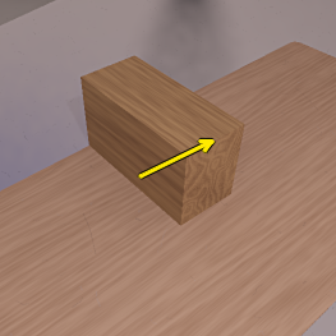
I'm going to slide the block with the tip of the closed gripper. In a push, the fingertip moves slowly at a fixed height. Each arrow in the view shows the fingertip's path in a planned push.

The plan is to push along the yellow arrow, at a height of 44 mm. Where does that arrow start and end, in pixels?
From (140, 176) to (211, 141)

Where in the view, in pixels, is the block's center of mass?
(156, 136)

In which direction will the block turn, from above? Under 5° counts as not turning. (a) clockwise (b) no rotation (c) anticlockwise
c
